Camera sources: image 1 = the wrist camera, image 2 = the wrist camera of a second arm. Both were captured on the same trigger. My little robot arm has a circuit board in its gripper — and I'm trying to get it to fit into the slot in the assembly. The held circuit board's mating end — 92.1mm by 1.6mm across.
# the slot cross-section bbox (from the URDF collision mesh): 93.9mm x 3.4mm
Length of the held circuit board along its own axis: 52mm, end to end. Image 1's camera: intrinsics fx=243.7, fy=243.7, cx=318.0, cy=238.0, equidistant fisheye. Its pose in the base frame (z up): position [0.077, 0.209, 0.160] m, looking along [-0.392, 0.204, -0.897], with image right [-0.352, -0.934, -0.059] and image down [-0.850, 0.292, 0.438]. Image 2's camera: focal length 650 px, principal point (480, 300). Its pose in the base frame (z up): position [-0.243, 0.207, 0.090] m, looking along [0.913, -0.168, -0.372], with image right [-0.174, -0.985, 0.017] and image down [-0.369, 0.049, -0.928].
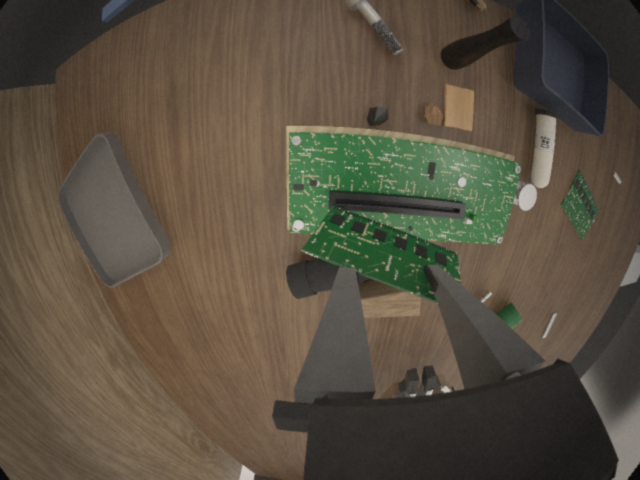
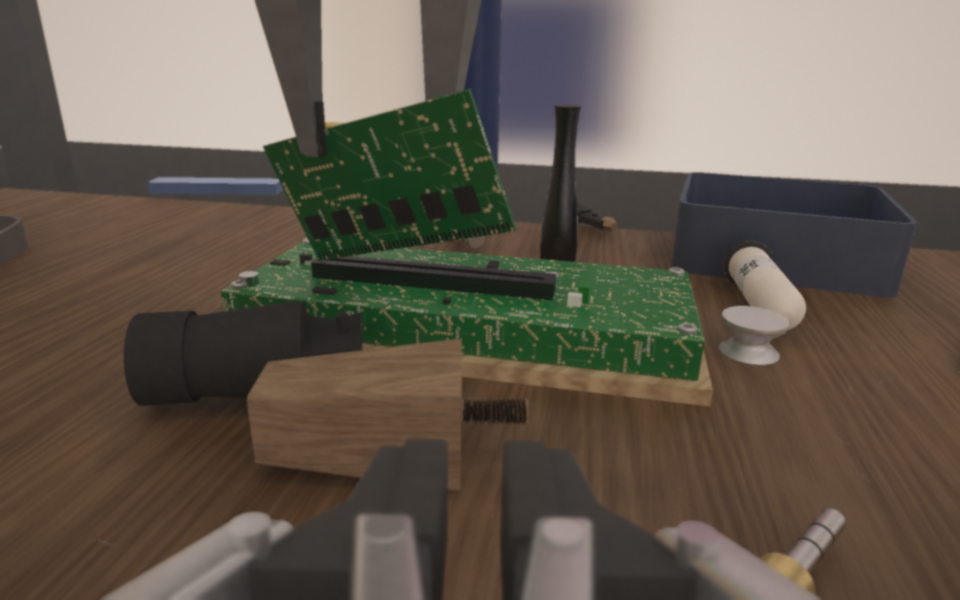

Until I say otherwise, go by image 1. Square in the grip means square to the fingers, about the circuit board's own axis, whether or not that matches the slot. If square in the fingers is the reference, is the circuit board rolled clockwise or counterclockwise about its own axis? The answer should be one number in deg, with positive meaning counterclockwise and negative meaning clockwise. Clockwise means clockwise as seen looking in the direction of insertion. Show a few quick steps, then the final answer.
Across its leading end, its midline runs from (336, 207) to (454, 252)
Square in the fingers, that would run from (334, 215) to (457, 244)
So it's rolled about 9° clockwise
Final answer: -9

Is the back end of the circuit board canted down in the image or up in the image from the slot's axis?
down

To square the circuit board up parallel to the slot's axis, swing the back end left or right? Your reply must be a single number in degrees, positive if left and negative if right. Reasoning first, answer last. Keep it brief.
Leading end at (396, 229)
50 mm back along its center line: (385, 280)
If it were straight, that would be at (419, 271)
The difference has a component of 29.2 px left
At about 1.89 px/mm, that's 29.2 / 1.89 = 15.4 mm
Its back end leans asin(15.4 / 50) = 18° that way, so its leading end points right
Final answer: -18

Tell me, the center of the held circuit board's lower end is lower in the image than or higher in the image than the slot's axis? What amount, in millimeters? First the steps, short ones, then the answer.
Leading end at (396, 229), slot at (402, 205)
Gap along the axis ≈ 12.6 mm
Pushed straight in, it lands at (392, 222)
Its miss has a component of 17.1 px down in the image
Scale that way ≈ 1.34 px/mm
Offset = 17.1 / 1.34 = 12.8 mm
Final answer: 12.8 mm lower

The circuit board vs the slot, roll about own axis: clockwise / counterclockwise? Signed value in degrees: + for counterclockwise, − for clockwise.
-10

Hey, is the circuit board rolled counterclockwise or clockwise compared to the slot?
clockwise
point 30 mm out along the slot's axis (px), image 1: (414, 222)
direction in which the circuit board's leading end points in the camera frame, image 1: [0.36, -0.54, 0.76]
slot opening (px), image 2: (431, 267)
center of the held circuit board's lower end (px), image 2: (409, 246)
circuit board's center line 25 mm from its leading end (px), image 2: (385, 188)
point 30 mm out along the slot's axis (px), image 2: (430, 196)
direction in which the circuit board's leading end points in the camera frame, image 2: [0.32, 0.84, 0.44]
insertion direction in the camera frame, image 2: [-0.02, 0.93, 0.37]
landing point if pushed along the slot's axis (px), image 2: (410, 277)

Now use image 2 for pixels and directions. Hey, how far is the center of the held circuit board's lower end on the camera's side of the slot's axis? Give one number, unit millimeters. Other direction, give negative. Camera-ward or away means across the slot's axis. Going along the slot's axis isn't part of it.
10.8

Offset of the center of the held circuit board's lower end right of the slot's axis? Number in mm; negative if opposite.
-8.7

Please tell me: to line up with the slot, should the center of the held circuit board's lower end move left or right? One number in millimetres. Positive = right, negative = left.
8.7
